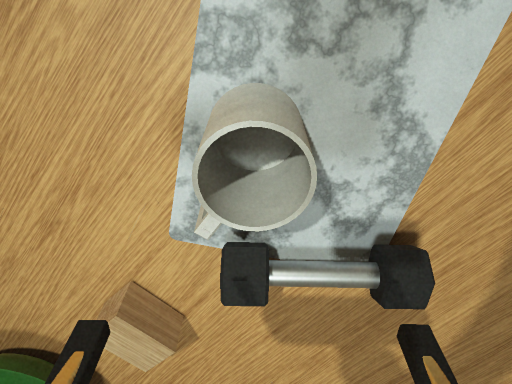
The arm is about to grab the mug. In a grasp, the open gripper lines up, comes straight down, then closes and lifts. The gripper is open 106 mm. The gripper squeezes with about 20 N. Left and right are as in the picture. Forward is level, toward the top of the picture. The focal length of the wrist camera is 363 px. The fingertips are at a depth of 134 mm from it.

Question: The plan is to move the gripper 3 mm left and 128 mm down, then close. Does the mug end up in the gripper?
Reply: Yes.

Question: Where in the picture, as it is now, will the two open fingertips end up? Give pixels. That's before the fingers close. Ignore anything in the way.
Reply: (173, 168) and (330, 170)

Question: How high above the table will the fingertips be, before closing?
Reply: 61 mm

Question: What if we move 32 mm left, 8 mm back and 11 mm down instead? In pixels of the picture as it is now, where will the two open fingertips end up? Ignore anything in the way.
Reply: (45, 317) and (306, 321)

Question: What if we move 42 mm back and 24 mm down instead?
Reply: (145, 344) and (363, 347)

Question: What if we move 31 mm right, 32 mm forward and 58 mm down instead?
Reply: (207, 176) and (437, 179)

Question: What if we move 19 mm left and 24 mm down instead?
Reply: (84, 279) and (333, 282)
